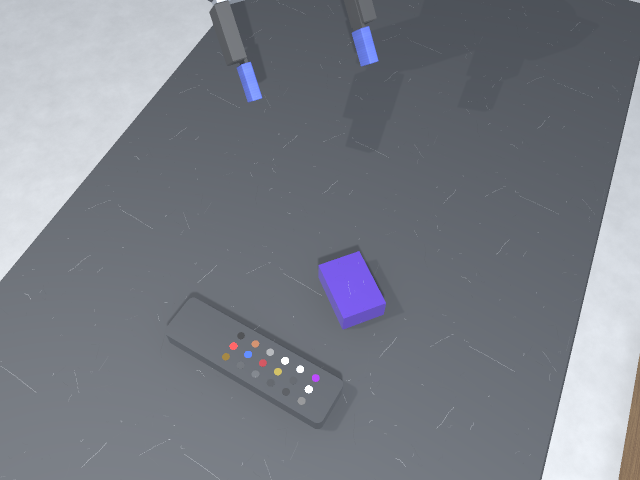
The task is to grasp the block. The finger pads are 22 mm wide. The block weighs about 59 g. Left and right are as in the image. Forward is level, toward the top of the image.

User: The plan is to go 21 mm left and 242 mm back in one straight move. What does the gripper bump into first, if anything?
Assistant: Nothing
